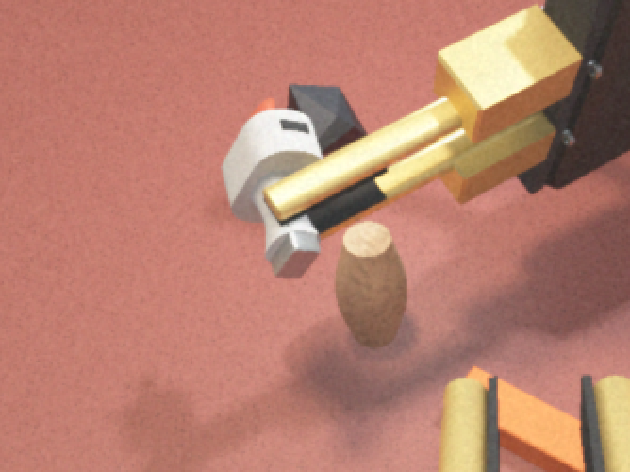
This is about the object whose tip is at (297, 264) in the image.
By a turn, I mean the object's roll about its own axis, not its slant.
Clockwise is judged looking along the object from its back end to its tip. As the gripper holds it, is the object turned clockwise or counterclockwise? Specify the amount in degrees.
29° counterclockwise
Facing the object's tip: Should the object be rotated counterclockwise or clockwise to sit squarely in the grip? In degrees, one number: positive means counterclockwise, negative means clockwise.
29
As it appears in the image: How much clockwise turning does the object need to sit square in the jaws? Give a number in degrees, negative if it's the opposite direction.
-29
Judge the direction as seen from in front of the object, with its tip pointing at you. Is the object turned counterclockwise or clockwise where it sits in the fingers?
Clockwise
